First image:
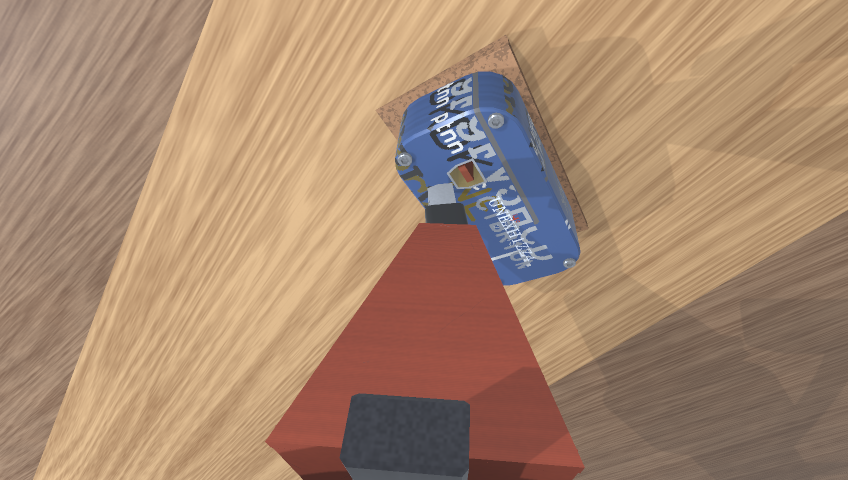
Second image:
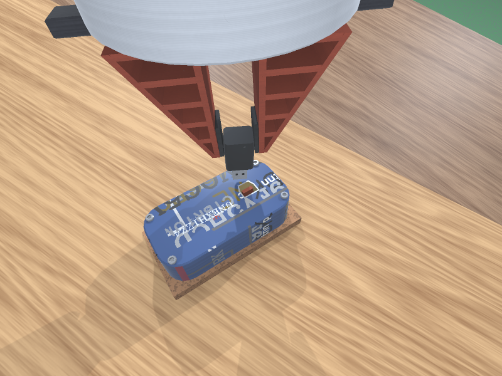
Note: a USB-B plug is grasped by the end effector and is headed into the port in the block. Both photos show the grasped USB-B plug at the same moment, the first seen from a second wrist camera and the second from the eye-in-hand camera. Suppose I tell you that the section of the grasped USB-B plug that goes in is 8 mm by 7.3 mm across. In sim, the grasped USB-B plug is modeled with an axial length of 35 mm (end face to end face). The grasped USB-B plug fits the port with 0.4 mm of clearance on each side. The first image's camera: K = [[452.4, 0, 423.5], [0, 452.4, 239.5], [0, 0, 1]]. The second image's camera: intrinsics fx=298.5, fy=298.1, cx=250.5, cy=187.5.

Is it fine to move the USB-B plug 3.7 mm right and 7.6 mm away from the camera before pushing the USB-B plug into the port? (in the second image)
Not yet. That move goes the wrong way. Swing the USB-B plug's back end 2° left and 9° away from the camera, pivoting on its tip. Twist it 28° counterclockwise, as seen from its back end. Move the USB-B plug 3.7 mm right and 7.6 mm towards the camera. Then guide it straight in.
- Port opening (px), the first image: (465, 175)
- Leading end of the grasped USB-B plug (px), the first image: (439, 193)
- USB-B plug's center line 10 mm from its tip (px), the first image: (443, 216)
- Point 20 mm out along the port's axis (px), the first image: (465, 224)
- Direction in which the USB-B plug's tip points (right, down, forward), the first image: [-0.08, -0.72, 0.69]
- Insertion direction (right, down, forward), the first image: [0.06, -0.75, 0.66]
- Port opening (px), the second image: (247, 188)
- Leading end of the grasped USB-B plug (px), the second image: (239, 173)
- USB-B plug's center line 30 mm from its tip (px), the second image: (238, 141)
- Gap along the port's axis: 4.3 mm
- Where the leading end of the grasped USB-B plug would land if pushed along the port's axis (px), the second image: (240, 178)
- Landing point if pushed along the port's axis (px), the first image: (440, 184)
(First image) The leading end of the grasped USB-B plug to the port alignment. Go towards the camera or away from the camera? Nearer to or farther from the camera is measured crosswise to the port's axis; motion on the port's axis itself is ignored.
Towards
